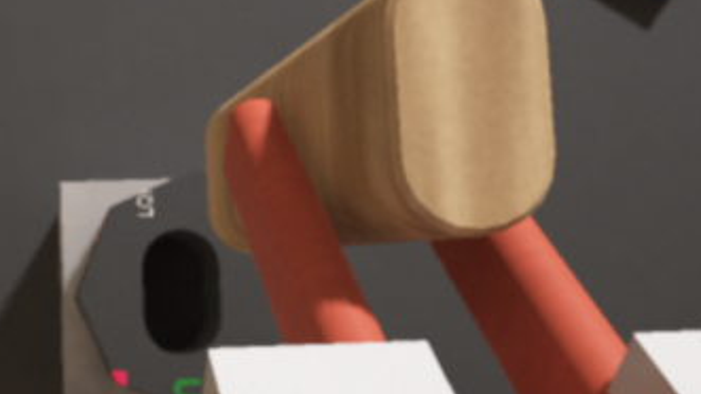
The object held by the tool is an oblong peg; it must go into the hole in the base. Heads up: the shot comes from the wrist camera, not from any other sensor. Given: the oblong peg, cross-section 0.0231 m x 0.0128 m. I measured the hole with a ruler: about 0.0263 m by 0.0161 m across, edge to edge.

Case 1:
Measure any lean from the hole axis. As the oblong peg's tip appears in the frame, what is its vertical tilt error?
Tip tilted up
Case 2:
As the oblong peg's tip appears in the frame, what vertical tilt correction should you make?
Tip tilted down
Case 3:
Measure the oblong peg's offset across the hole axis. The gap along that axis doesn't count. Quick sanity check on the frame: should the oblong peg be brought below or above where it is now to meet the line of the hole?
Below
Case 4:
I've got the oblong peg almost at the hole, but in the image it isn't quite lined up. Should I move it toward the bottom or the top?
bottom
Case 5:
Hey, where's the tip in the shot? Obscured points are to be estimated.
(249, 175)
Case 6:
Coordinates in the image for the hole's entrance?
(181, 292)
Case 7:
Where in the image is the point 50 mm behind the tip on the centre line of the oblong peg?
(373, 127)
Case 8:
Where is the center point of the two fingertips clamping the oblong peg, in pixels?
(332, 139)
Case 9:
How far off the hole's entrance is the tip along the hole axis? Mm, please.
Unclear from nearly end-on: roughly 45 to 68 mm. A side view would help.
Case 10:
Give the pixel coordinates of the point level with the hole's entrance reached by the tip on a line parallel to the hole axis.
(192, 217)
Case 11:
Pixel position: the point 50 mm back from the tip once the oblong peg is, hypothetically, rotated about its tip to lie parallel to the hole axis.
(345, 106)
